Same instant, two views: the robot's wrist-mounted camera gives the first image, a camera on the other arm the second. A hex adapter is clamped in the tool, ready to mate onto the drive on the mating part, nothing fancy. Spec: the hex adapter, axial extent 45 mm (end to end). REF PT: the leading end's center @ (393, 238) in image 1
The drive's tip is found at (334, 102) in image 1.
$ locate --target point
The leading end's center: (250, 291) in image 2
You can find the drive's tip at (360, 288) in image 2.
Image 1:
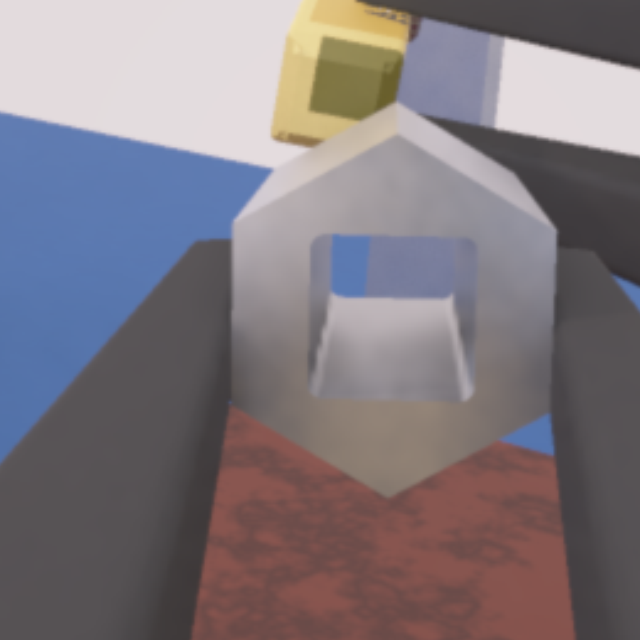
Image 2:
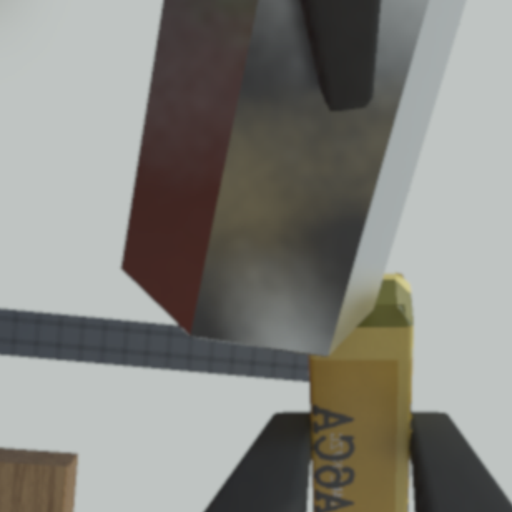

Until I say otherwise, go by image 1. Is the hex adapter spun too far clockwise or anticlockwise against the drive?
anticlockwise
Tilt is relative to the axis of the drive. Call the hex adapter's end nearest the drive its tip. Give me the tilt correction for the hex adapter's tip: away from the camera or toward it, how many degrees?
Toward the camera, 15°
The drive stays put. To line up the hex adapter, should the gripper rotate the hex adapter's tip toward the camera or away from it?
Rotate the tip 15° toward the camera.
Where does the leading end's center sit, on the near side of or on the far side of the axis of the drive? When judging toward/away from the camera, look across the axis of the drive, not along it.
Far side
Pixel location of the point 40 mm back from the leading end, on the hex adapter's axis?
(392, 307)
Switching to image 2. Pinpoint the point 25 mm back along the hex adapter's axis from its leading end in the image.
(300, 75)
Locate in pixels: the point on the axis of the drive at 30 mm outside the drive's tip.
(360, 34)
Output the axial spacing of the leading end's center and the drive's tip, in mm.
3.8 mm
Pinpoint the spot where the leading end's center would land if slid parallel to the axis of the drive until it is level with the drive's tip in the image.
(252, 321)
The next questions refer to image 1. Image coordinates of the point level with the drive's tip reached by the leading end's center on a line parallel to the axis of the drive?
(395, 224)
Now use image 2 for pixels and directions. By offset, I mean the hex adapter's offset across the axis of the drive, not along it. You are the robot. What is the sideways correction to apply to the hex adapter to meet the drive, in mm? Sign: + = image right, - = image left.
+12.9 mm
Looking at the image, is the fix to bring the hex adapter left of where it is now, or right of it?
The fix is to bring it right.
